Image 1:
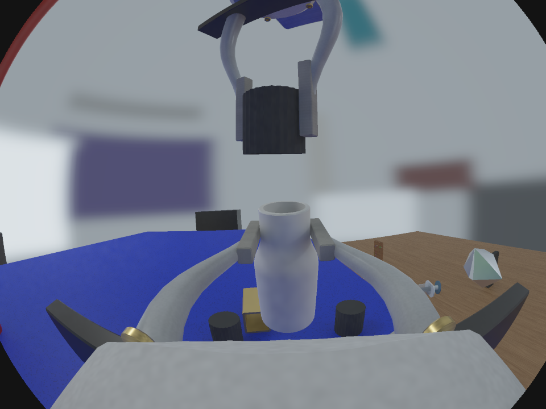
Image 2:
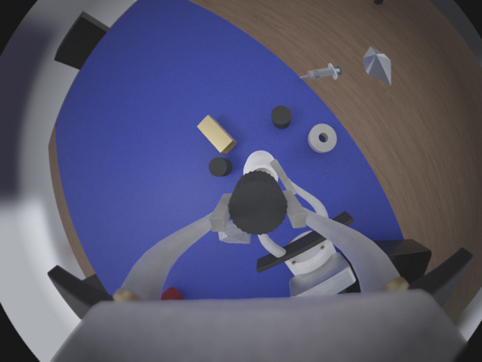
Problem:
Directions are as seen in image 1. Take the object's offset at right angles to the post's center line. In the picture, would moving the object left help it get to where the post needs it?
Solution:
No
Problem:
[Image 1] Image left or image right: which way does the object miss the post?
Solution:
Image left
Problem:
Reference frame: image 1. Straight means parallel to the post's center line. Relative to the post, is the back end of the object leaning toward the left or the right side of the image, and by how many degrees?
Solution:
Toward the right side, 2 degrees
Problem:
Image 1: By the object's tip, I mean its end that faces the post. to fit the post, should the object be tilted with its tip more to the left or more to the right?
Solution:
right
